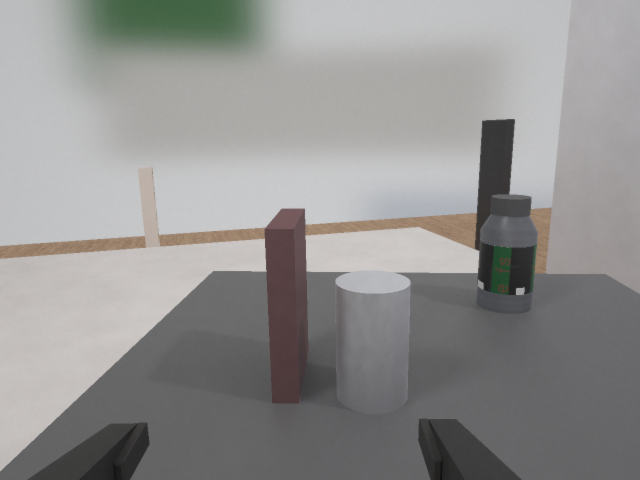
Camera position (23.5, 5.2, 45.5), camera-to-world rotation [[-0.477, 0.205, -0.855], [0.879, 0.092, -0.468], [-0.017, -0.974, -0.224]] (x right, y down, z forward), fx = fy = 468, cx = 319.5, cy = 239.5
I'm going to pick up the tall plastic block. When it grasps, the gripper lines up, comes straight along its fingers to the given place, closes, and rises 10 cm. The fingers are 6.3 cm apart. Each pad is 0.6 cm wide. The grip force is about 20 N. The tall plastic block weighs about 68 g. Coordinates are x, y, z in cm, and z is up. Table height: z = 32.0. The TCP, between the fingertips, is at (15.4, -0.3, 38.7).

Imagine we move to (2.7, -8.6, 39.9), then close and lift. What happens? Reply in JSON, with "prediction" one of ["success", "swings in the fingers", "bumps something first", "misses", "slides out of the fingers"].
{"prediction": "success"}

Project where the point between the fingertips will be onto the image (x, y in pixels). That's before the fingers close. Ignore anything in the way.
(281, 237)
